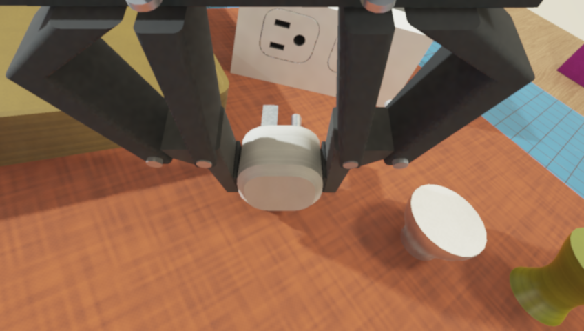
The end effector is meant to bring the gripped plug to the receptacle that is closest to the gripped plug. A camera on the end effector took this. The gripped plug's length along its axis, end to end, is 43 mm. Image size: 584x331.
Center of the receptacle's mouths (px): (288, 37)
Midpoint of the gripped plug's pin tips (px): (282, 117)
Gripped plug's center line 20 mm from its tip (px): (281, 149)
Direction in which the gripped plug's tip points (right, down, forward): [0.01, -0.76, 0.65]
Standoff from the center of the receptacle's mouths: 5.30 cm
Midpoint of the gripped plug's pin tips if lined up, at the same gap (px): (287, 99)
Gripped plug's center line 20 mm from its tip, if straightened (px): (281, 149)
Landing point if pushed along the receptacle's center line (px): (285, 54)
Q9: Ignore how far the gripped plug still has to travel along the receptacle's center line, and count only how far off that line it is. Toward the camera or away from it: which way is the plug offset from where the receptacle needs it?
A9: Away
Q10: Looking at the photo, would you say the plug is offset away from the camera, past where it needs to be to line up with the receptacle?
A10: Yes
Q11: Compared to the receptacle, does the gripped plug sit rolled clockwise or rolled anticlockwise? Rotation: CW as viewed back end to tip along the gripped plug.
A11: Anticlockwise
